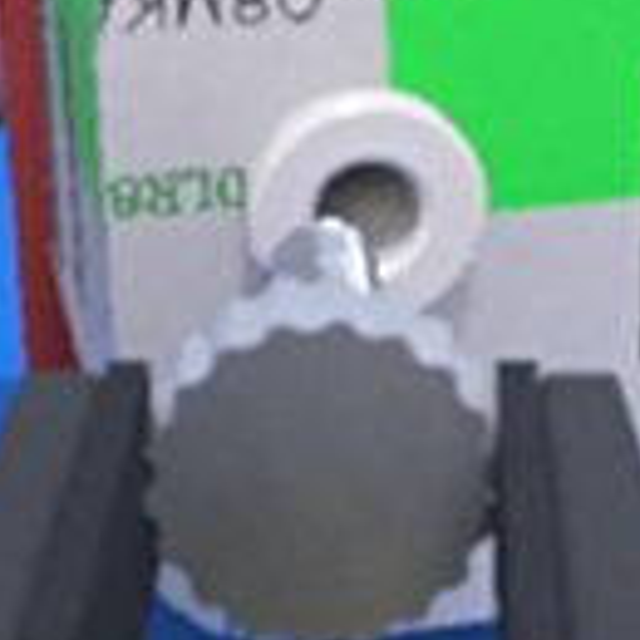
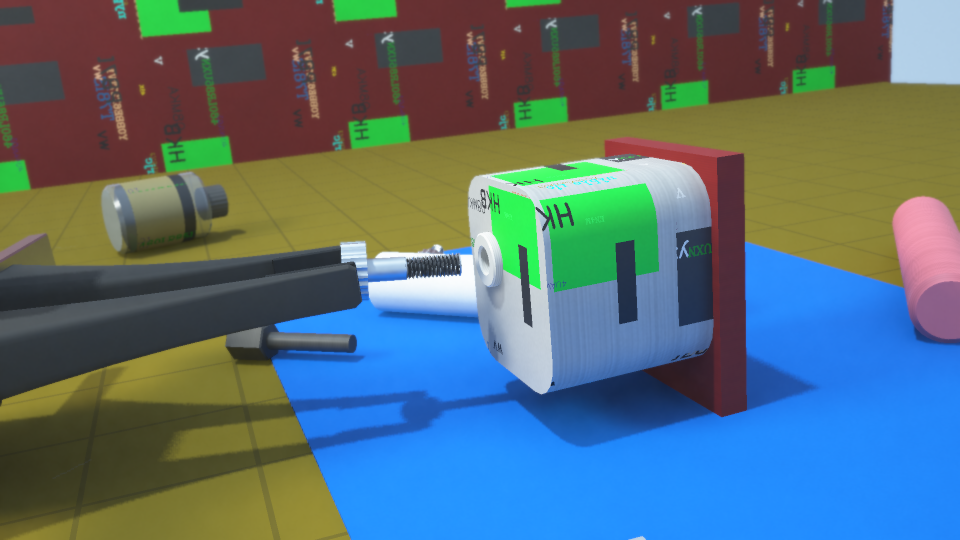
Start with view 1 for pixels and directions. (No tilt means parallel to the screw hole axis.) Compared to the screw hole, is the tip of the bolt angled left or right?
Right.
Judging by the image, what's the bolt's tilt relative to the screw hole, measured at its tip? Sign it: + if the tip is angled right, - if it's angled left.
12°
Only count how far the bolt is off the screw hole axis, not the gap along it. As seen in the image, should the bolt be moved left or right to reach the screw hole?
Right
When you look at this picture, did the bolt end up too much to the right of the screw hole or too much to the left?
left
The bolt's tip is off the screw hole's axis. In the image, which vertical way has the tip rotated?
Down
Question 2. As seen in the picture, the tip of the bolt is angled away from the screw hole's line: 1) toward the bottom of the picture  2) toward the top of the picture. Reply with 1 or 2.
1
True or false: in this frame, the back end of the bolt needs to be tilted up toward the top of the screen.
False
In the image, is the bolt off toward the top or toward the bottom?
Bottom
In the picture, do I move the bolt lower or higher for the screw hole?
Move it higher in the picture.
